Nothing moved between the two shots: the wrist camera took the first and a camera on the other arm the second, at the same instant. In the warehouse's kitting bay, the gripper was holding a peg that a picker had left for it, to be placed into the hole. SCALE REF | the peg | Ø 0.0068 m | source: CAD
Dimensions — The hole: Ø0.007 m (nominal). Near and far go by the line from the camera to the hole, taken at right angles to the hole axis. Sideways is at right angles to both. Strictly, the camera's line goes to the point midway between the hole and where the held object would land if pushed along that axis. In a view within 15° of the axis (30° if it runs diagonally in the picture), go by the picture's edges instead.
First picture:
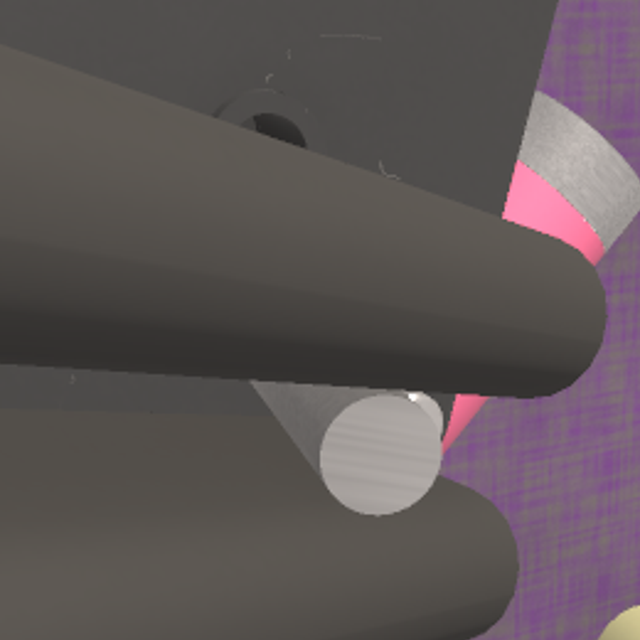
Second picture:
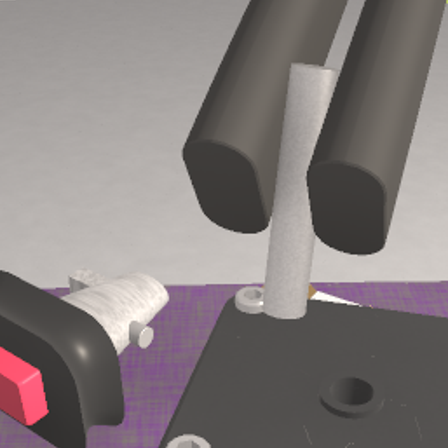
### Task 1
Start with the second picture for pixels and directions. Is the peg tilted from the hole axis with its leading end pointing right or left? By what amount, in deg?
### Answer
left, 3 deg

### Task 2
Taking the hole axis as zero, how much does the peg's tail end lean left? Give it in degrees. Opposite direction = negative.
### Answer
-3

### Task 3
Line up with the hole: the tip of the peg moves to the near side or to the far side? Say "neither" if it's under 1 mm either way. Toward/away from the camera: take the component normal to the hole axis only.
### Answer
near side

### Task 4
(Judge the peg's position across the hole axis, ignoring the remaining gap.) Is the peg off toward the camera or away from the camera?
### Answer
away from the camera

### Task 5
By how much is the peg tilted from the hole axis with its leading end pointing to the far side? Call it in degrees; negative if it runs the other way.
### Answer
-12

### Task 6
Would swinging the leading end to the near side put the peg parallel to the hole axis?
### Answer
no

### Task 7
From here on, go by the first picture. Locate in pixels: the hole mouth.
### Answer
(267,156)

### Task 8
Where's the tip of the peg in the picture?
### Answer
(265,328)

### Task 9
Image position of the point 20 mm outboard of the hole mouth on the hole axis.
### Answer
(368,201)

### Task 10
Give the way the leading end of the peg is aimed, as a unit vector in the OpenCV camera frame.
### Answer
[-0.37, -0.27, 0.89]

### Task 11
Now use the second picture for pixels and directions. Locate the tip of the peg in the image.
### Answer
(283,310)

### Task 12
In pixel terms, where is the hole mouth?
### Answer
(352,391)

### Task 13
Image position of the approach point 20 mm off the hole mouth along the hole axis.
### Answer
(363,284)

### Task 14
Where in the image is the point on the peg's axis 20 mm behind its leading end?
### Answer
(299,183)

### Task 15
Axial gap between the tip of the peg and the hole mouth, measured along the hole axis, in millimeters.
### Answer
12.2 mm

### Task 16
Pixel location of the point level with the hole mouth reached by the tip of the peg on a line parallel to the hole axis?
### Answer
(281,372)

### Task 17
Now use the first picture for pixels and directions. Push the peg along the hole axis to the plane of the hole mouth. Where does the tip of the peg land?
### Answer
(213,291)
